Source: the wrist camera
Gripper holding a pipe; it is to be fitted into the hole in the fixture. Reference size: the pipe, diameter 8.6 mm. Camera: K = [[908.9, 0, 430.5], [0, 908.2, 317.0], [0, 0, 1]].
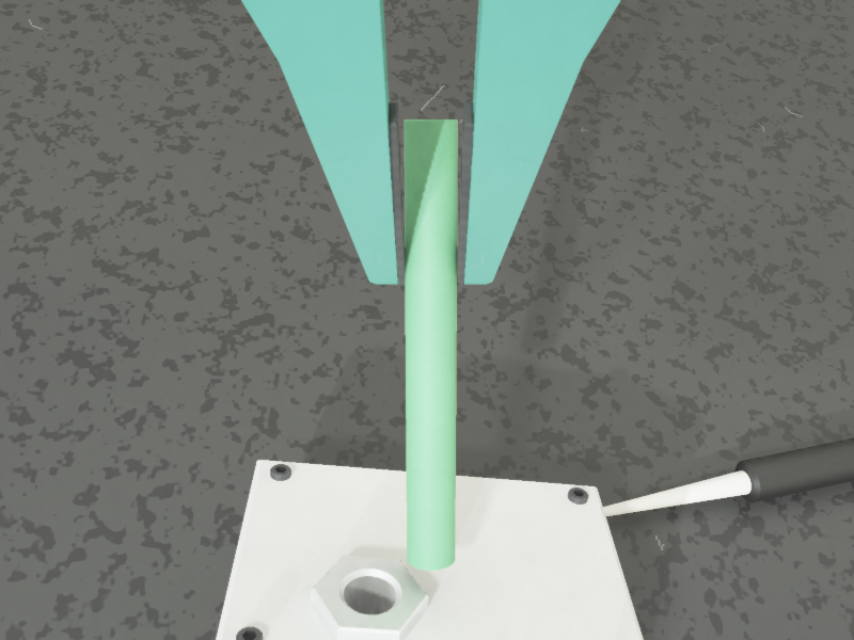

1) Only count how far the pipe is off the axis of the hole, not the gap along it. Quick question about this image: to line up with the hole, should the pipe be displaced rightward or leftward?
It should be displaced leftward.
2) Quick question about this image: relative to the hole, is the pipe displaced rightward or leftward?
It's displaced rightward.
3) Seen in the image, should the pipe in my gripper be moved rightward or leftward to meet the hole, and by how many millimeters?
Leftward, 9.7 mm
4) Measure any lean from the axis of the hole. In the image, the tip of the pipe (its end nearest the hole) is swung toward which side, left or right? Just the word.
right
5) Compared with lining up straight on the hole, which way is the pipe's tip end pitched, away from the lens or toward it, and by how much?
Toward the lens, 14.3°
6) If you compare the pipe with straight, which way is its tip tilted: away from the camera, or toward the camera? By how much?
Toward the camera, 14.3 degrees
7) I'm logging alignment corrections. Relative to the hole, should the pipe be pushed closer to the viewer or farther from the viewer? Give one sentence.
It should be pushed closer to the viewer.
